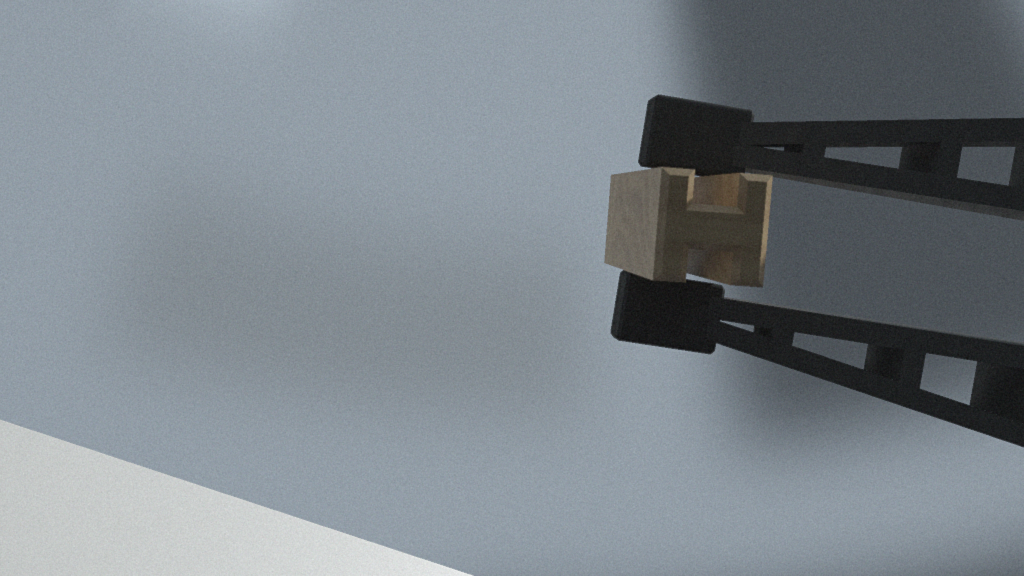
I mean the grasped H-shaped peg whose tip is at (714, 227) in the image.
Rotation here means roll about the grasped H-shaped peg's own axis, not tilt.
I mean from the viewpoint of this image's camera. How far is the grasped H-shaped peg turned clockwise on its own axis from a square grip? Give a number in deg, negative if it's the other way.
-5.0

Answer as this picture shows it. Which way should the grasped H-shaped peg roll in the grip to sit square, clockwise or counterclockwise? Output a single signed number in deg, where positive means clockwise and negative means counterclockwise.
5.0
